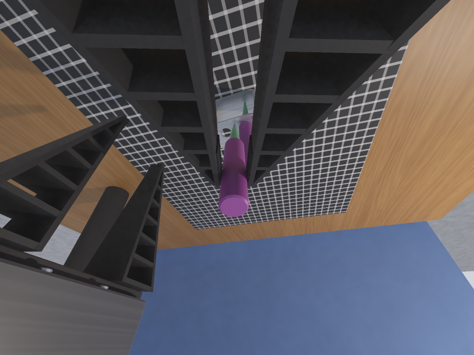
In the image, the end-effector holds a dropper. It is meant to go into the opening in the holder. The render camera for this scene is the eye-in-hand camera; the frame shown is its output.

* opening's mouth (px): [226, 132]
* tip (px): [234, 124]
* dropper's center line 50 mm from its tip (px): [234, 145]
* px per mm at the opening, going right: 0.9
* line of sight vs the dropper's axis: 19.5°
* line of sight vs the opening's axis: 37.3°
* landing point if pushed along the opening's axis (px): [234, 122]

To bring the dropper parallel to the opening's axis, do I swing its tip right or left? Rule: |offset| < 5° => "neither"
neither

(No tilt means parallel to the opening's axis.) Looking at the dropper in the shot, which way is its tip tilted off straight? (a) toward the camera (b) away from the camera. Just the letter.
b

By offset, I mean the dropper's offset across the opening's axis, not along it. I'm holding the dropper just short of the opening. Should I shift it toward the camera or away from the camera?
I should shift it away from the camera.
